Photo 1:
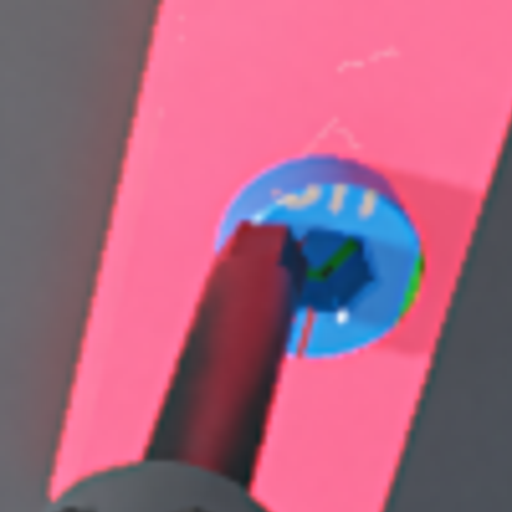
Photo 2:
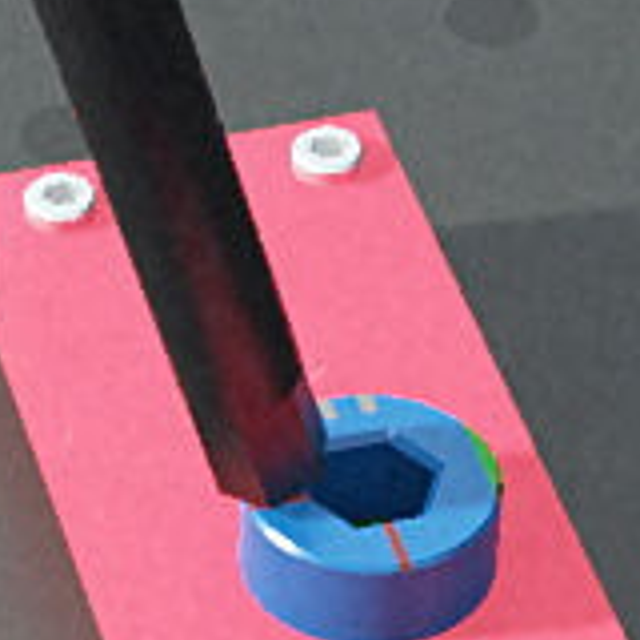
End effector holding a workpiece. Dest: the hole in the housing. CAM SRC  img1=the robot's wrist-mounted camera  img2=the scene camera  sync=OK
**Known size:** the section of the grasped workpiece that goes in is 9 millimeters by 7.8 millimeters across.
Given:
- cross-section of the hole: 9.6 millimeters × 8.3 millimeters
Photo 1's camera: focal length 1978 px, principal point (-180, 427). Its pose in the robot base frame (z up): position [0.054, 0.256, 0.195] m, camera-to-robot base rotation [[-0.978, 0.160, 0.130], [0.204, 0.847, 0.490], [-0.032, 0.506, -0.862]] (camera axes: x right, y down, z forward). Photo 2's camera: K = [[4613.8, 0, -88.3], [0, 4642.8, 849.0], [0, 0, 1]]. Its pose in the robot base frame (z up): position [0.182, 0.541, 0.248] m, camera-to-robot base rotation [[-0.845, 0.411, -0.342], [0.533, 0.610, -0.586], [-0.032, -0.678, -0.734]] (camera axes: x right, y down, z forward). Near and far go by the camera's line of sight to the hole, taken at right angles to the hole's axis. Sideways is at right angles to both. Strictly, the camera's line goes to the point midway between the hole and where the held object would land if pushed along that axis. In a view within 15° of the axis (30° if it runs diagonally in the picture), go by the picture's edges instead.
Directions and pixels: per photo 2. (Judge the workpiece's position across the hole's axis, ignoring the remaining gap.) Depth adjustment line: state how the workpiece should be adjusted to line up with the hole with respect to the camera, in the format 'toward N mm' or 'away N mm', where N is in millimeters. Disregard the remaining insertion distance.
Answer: away 0.7 mm

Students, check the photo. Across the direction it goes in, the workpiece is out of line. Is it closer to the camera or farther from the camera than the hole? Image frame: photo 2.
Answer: Closer

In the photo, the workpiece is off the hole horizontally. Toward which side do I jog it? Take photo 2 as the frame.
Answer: The right side

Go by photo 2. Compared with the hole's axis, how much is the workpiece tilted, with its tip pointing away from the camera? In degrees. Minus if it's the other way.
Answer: 5

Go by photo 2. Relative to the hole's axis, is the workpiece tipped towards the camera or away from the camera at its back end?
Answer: towards

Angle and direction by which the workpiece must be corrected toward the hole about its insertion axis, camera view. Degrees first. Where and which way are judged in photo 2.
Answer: 10° clockwise

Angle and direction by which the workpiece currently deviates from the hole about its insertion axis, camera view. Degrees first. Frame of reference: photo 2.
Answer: 10° counterclockwise

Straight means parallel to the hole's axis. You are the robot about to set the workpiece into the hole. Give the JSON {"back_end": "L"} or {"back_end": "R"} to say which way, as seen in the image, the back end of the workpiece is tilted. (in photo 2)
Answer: {"back_end": "L"}
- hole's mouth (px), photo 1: (325, 276)
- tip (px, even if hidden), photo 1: (262, 257)
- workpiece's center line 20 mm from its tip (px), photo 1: (235, 346)
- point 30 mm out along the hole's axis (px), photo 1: (393, 433)
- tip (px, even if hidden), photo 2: (275, 468)
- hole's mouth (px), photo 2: (371, 478)
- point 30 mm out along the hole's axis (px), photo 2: (390, 148)
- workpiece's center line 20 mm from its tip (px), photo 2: (205, 276)
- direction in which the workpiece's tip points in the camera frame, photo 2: [0.30, 0.60, 0.75]
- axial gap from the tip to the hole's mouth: 1.2 mm
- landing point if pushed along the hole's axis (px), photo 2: (274, 480)
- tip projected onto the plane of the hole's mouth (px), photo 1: (260, 252)

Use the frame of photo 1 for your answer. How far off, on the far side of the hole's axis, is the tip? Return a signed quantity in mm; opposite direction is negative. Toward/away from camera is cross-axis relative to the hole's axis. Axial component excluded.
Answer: -5.0

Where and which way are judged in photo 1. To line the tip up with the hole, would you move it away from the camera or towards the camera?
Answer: away
